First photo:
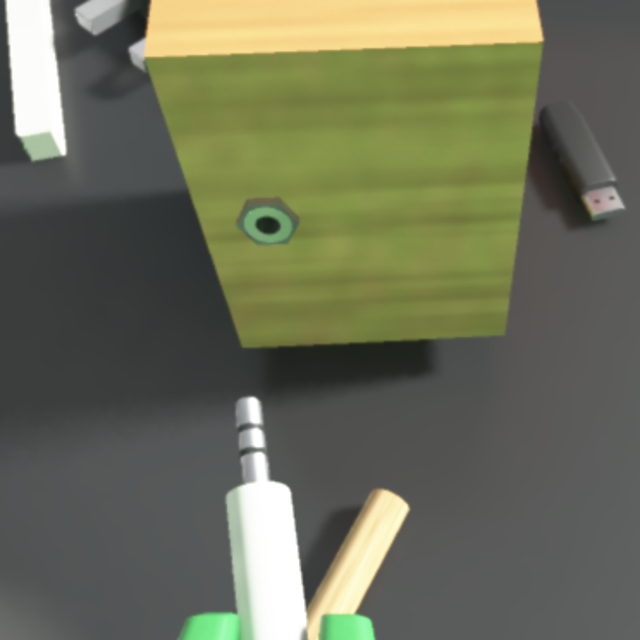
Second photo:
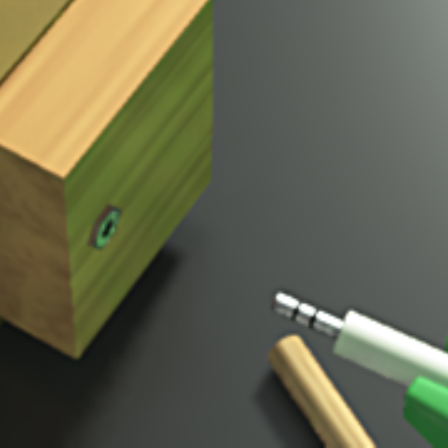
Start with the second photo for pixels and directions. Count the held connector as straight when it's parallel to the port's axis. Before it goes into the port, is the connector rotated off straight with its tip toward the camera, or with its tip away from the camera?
It's rotated with its tip toward the camera.
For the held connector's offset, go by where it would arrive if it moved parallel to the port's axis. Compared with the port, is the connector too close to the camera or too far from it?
Too close
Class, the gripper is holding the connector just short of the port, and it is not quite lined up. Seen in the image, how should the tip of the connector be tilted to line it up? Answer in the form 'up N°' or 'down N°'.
up 4°
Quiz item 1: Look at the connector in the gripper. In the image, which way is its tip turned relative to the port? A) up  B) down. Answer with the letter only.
B
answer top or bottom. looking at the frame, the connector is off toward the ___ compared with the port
top
